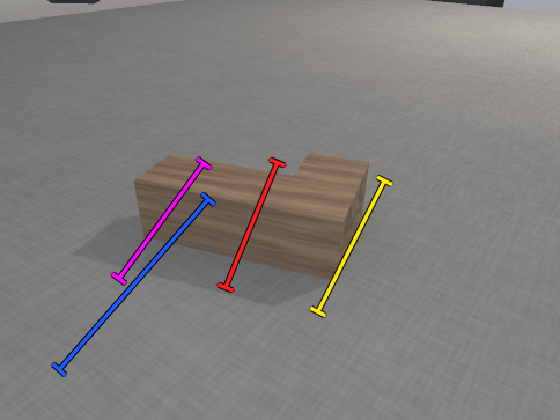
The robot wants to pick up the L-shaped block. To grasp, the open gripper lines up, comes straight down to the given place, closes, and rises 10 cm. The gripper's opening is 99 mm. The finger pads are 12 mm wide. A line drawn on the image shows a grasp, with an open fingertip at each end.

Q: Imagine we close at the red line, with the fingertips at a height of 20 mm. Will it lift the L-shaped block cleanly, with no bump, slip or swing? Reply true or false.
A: true
